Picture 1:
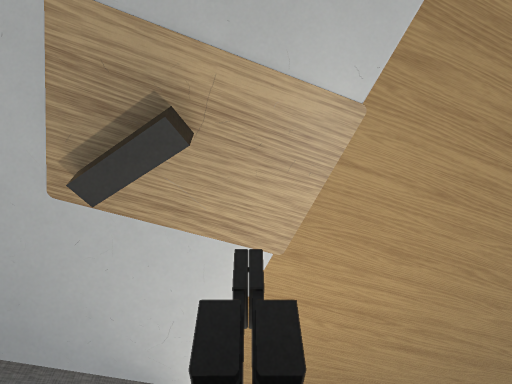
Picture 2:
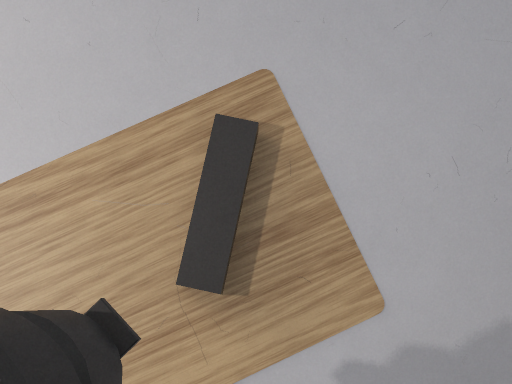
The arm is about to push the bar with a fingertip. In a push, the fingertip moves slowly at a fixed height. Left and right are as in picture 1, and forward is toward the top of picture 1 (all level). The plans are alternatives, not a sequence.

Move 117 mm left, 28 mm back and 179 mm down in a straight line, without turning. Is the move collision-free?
No

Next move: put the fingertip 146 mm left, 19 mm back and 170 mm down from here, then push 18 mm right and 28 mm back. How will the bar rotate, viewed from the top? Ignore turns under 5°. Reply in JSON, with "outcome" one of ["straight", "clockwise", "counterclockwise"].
{"outcome": "counterclockwise"}

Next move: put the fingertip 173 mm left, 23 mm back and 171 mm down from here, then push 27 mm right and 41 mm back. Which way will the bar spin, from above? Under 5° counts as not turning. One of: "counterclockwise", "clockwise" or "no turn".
counterclockwise

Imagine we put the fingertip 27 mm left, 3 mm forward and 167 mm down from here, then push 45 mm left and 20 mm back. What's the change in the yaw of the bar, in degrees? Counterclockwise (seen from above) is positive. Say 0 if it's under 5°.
0

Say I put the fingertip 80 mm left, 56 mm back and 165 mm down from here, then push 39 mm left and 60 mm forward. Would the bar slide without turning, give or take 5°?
No
